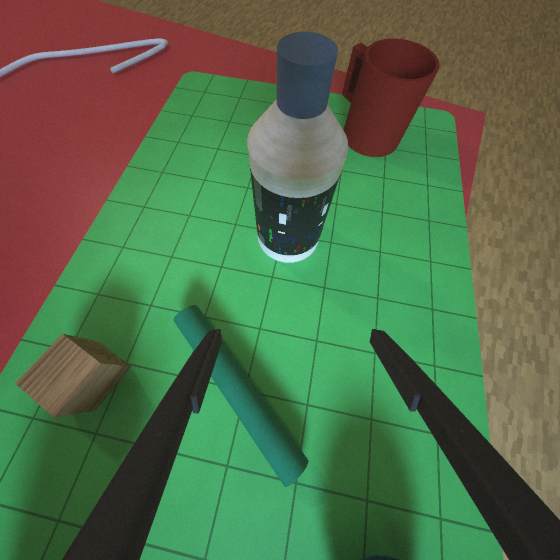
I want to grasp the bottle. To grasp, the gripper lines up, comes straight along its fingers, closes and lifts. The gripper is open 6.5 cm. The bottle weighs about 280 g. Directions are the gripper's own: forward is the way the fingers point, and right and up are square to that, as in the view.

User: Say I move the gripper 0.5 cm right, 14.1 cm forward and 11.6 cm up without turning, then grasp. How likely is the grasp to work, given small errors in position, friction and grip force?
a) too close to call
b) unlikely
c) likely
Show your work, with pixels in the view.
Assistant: Open fingertips: [252, 106] and [334, 108]
Their height above the table: 9.3 cm
Way in: clear.
The fingers overlap it by 9.2 cm from their tips.
Width at the pads: 2.3 cm
Once gripped, the pads press on it head-on.
Weight: about 280 g
Center of mass: [292, 191]
The pads can hold that.
Answer: c
